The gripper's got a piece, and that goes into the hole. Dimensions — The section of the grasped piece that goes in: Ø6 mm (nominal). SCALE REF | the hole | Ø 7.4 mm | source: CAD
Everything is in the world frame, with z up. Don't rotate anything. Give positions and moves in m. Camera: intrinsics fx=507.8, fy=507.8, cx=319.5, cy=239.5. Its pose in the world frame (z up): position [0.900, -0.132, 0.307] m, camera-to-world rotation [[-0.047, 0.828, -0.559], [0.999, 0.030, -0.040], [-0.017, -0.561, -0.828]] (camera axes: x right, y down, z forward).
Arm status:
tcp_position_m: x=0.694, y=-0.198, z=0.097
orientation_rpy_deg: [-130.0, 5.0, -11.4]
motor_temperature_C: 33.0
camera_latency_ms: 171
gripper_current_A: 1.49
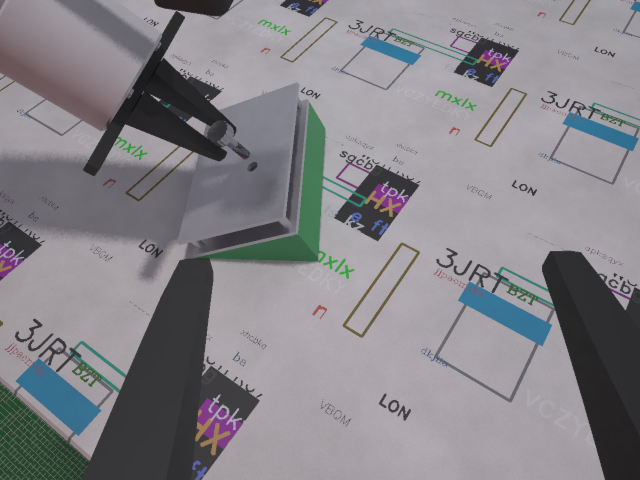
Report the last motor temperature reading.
33.0 C
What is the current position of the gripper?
x=0.694, y=-0.198, z=0.097
